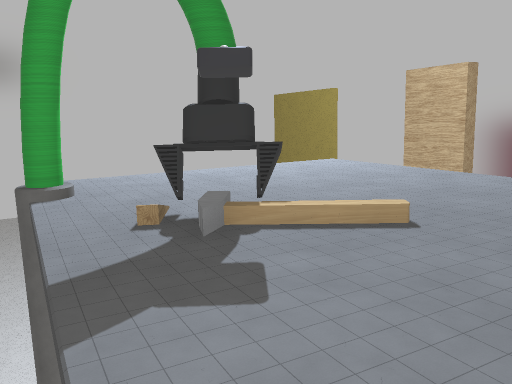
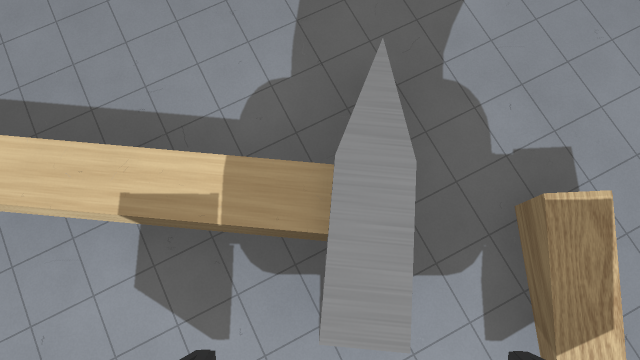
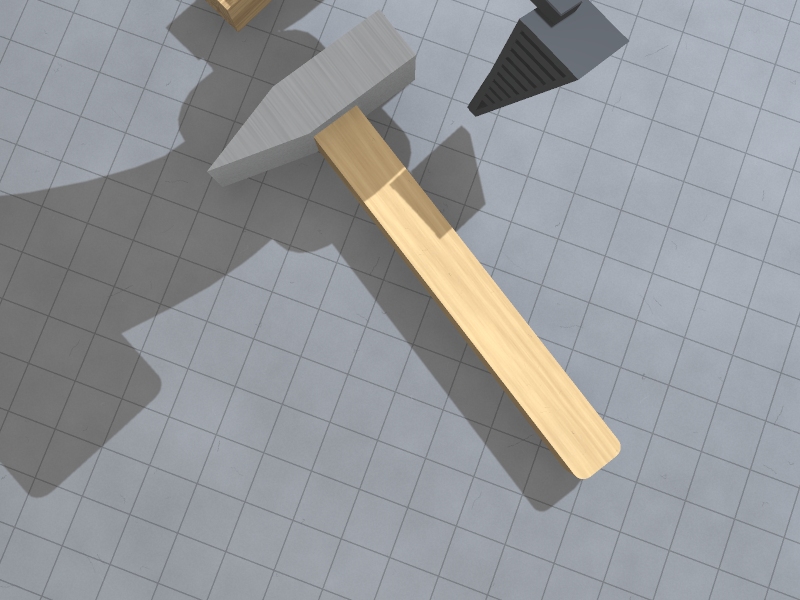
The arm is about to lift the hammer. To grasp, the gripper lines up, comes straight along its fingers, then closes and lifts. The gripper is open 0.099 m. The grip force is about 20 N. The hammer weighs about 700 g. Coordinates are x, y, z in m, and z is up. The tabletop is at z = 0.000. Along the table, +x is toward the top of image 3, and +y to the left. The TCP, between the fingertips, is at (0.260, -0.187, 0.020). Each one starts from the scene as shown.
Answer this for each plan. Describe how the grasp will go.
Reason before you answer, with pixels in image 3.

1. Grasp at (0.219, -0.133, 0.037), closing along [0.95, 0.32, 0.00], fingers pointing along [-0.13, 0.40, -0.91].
Open fingertips: (269, 2) and (332, 192)
Their height above the table: 0.037 m
Way in: clear.
Between the pads: nothing. They close 0.004 m short of it.
Answer: The fingers miss it, and close on air.

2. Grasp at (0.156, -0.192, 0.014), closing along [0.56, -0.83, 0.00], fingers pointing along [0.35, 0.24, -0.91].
Open fingertips: (338, 289) and (501, 180)
Their height above the table: 0.014 m
Way in: clear.
The fingers overlap it by 0.013 m from their tips.
Width at the pads: 0.027 m
Once gripped, the pads press on it head-on.
Weight: about 700 g
Center of mass: (340, 119)
That's more twist than the pads can resist.
Answer: It swings in the fingers, since they grip too far from its center of mass.
